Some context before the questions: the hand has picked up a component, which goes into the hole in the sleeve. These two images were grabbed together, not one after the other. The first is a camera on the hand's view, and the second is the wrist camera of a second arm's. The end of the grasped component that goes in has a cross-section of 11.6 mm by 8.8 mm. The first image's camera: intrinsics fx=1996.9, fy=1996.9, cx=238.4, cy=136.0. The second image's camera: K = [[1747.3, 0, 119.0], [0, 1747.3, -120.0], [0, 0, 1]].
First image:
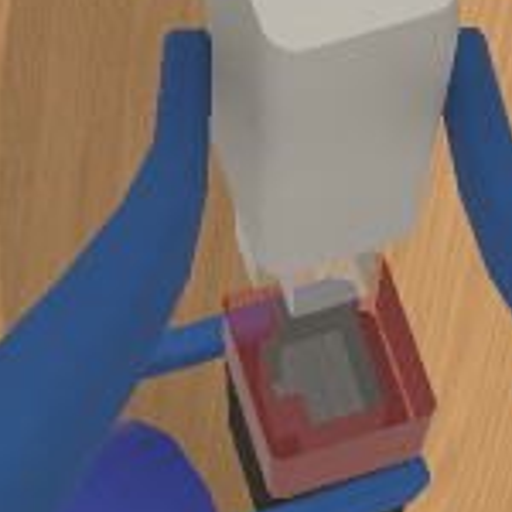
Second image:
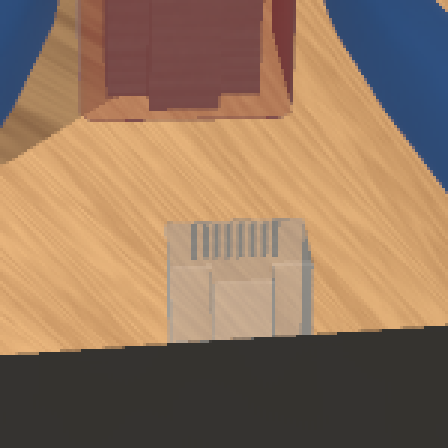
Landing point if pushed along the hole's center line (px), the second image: (243, 76)
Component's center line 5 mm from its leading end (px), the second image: (238, 290)
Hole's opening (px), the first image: (328, 352)
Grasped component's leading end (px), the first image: (307, 245)
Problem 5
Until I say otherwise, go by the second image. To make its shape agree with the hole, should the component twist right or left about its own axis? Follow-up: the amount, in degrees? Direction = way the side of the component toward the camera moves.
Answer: 1° right
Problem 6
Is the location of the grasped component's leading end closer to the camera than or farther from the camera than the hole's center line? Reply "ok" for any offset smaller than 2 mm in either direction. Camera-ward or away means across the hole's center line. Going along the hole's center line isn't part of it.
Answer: ok
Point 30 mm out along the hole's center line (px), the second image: (175, 378)
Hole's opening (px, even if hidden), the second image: (179, 73)
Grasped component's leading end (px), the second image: (238, 241)
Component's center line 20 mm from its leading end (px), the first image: (315, 147)
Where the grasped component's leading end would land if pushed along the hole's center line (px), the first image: (303, 303)
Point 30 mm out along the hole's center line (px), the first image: (340, 238)
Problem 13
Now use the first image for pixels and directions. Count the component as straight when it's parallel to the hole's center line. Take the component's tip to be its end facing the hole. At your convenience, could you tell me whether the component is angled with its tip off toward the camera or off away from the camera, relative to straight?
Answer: Toward
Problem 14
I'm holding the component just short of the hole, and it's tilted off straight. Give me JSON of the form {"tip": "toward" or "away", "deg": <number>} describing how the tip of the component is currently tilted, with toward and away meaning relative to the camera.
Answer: {"tip": "toward", "deg": 2}
